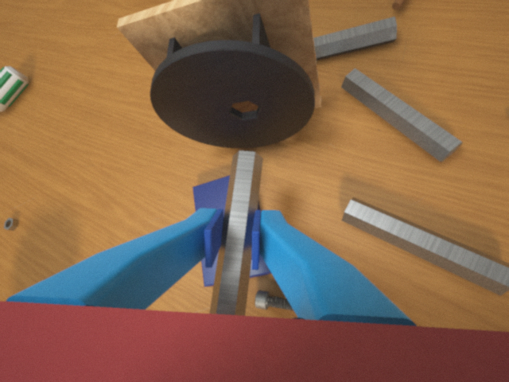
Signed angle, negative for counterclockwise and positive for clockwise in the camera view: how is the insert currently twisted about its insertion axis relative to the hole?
15.0°

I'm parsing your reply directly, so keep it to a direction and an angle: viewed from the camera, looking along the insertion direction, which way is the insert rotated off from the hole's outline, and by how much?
clockwise 15.0°

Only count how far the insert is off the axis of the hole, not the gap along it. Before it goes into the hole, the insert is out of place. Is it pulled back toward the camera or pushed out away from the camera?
Pulled back

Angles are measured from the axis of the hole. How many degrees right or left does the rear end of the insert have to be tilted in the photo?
5.0° right.

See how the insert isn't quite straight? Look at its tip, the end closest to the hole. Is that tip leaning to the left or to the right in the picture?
Right

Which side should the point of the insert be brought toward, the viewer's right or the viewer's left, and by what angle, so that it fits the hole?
The viewer's left, 5.0°

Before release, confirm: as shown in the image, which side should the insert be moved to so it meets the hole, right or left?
Left

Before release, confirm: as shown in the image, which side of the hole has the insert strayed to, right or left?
Right

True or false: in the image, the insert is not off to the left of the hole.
True

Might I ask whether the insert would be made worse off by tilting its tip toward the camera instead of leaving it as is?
Yes

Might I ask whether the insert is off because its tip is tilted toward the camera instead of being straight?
Yes

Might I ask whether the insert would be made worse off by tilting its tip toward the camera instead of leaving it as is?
Yes
